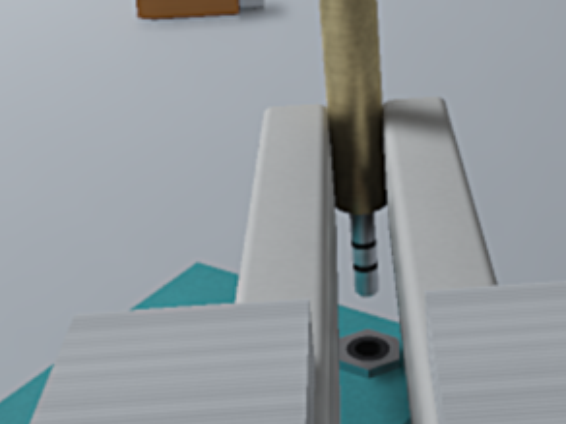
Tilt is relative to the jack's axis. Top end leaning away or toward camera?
away
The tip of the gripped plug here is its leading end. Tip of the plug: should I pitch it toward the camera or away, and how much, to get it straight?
Away, 2°
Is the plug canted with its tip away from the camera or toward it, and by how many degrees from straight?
Tip toward the camera, 2°
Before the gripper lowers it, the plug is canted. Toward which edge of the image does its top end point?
Left
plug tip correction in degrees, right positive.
-3
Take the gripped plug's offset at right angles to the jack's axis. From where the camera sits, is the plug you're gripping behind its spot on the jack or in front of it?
Behind
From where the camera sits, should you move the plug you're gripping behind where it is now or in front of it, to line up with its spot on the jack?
In front
